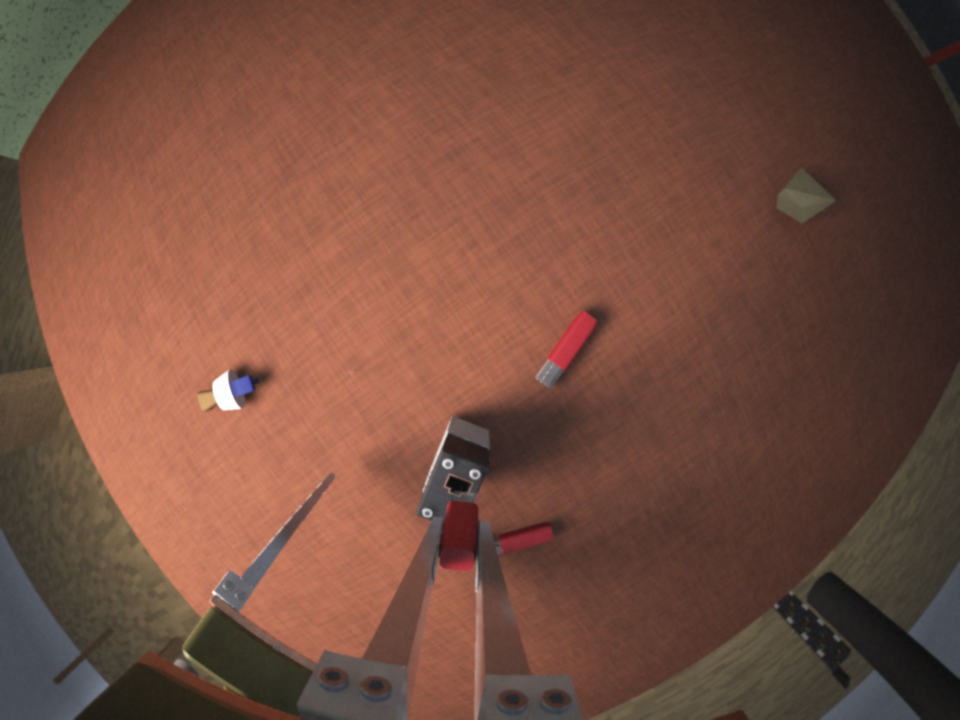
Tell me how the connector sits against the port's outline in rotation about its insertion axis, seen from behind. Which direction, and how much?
Counterclockwise, 16 degrees

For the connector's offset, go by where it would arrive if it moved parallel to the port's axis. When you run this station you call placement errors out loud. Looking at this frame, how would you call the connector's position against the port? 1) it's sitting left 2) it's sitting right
2

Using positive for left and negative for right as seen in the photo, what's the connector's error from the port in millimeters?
-4 mm

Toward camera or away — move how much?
1 mm toward the camera.

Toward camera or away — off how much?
1 mm away from the camera.

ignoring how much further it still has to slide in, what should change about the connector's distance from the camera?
make it closer
